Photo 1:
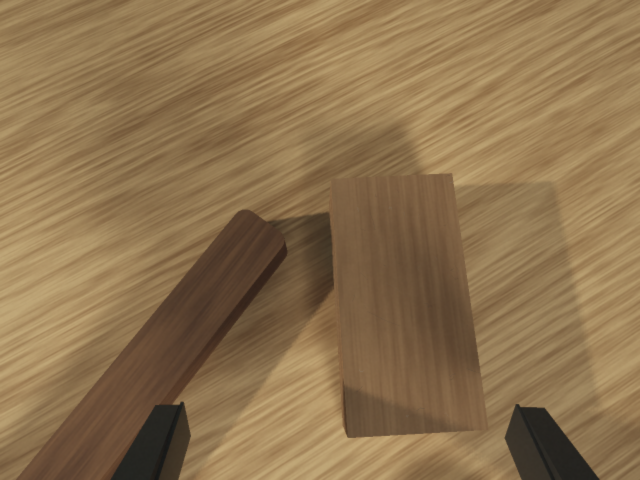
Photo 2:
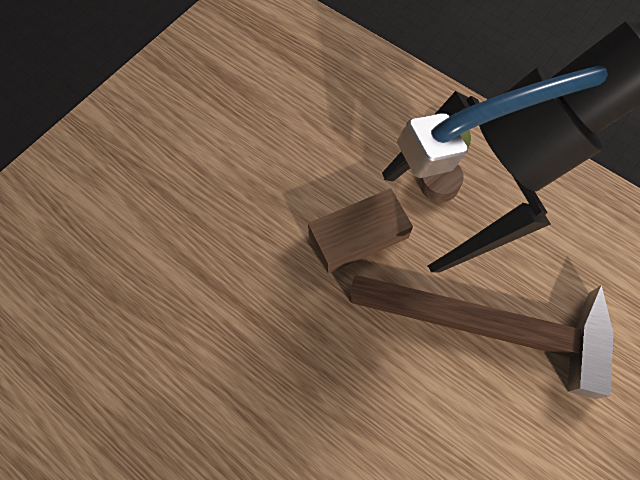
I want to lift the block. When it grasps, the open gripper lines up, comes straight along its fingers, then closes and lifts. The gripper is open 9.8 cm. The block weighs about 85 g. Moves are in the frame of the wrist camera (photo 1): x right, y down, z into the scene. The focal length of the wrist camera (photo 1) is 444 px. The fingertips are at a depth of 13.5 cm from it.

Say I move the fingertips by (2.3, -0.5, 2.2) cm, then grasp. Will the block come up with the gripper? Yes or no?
Yes

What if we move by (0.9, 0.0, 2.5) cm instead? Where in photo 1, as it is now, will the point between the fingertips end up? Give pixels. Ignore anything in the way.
(370, 391)

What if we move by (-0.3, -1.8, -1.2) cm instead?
(340, 373)

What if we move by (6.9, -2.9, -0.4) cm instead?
(584, 327)
